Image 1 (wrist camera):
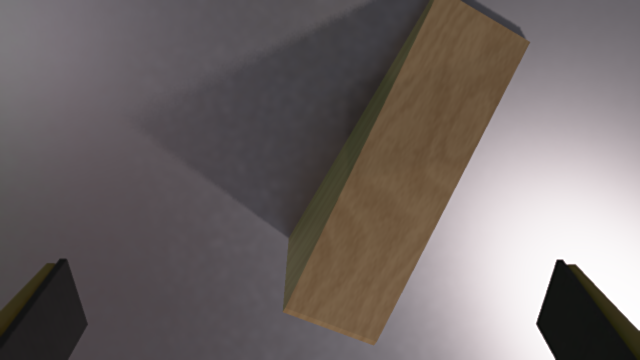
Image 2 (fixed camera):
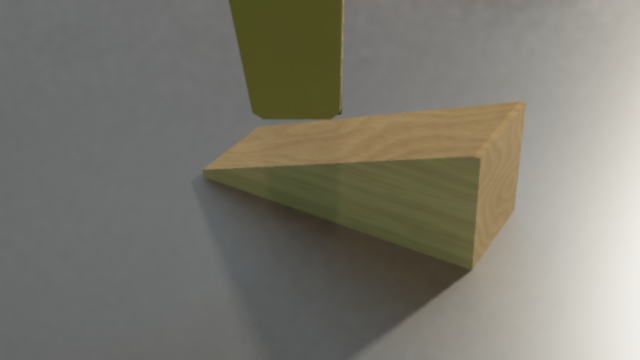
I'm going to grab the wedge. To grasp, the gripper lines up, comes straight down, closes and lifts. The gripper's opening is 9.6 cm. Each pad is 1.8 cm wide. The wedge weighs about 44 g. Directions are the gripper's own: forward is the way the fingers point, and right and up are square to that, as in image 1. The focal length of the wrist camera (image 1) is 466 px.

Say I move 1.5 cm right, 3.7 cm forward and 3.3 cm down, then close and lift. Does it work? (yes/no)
no

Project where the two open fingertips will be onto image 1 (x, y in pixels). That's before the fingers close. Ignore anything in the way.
(205, 290) and (514, 290)

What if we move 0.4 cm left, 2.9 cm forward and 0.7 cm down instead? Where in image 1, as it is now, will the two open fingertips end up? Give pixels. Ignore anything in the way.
(118, 236) and (477, 236)

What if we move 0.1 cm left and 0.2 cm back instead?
(67, 297) and (540, 297)

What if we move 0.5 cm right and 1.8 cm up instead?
(83, 217) and (595, 218)

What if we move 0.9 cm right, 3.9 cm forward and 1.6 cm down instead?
(180, 243) and (504, 243)

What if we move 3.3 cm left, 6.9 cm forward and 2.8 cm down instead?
(90, 219) and (354, 220)

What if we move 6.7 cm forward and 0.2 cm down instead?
(168, 156) and (457, 157)

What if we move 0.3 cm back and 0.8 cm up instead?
(60, 270) and (562, 271)
